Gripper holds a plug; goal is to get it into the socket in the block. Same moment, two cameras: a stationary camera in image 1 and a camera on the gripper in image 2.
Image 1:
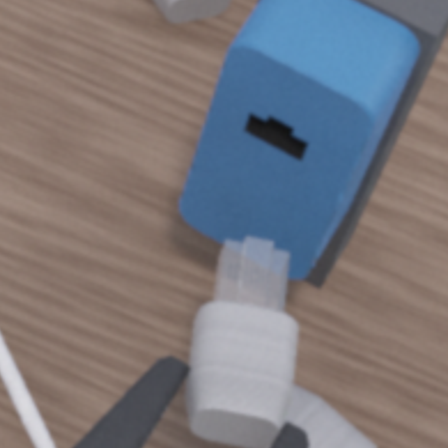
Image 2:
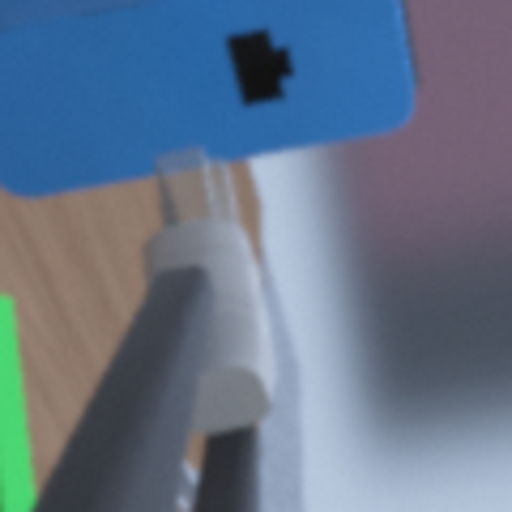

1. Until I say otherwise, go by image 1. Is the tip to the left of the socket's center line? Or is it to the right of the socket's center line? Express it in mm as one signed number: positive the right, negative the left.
+7.9
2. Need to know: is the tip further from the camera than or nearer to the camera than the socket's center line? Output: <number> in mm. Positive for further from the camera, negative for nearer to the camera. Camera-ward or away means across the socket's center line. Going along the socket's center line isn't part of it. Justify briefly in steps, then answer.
Image 1: tip at (253, 254), socket at (275, 137)
Image 2: tip at (188, 176), socket at (255, 68)
Let g be the gap along the axis, d the offset away from image 1's camera, and s the offset to the right in image 1
s ≈ 7.9 mm
In image 1 it looks 20.2 mm out along the axis: 0.85 g + 0.52 d - 0.01 s = 20.2
In image 2 it looks -7.9 mm across the axis (right is positive): -0.98 d + 0.22 s = -7.9
Solving: g = 17.8 mm, d = 9.8 mm
=> +9.8
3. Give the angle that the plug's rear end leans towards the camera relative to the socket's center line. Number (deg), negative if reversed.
+8
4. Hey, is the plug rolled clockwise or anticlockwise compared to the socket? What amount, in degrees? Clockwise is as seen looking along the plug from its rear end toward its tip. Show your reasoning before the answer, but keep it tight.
Across its tip, its midline runs from (222, 248) to (285, 260)
Matched to the socket, that would run from (222, 248) to (285, 260)
So it's rolled about 0°
=> 0°
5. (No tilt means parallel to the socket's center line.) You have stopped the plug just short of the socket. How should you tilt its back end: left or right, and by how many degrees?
Left, 20°
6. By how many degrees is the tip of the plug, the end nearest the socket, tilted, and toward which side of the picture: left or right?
20° to the left
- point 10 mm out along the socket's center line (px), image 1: (250, 177)
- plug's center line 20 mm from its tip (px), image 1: (243, 347)
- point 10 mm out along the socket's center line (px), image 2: (252, 95)
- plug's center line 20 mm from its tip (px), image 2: (205, 290)
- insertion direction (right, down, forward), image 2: [-0.03, -0.51, 0.86]
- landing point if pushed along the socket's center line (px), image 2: (199, 121)
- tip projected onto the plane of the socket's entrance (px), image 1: (298, 183)
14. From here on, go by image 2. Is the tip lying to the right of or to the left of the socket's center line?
left
